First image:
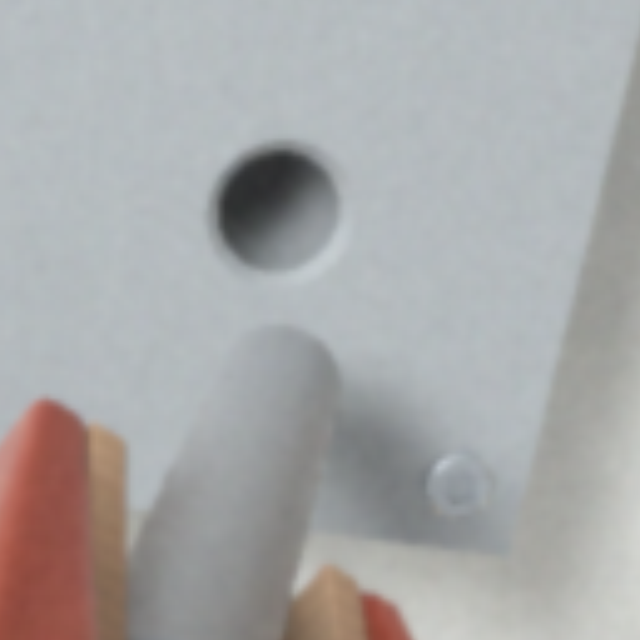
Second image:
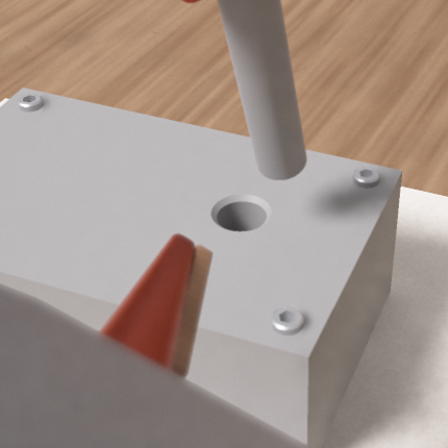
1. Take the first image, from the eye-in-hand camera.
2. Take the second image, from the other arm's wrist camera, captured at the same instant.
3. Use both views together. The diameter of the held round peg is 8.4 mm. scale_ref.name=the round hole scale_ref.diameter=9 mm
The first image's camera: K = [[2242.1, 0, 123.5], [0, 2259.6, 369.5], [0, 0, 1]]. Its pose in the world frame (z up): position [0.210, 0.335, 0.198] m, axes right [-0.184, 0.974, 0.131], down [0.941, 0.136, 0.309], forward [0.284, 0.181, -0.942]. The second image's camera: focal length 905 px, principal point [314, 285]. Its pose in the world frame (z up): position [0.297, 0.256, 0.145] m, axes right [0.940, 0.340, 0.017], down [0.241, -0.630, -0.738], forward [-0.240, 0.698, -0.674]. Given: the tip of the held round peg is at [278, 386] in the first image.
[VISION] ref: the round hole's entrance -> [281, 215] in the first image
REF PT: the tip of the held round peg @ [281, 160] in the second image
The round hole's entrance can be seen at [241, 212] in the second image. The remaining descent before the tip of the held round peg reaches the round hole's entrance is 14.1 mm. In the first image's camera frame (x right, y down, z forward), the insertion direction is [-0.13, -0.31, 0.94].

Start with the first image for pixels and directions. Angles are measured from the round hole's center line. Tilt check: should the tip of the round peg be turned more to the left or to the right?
left
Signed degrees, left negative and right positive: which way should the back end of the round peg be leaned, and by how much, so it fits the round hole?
+16°
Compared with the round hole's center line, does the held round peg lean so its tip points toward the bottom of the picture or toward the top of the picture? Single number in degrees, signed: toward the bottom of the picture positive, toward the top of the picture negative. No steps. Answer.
4
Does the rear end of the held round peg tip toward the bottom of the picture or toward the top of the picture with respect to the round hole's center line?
up
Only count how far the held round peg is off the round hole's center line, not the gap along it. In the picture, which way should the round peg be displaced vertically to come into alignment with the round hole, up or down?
Up
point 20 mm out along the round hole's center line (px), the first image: [344, 293]
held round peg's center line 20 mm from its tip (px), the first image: [248, 472]
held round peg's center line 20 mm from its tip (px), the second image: [263, 72]
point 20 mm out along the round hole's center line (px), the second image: [236, 115]
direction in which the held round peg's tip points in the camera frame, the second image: [0.10, 0.53, 0.84]
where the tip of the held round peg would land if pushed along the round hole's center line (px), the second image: [282, 227]
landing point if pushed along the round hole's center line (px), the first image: [240, 324]
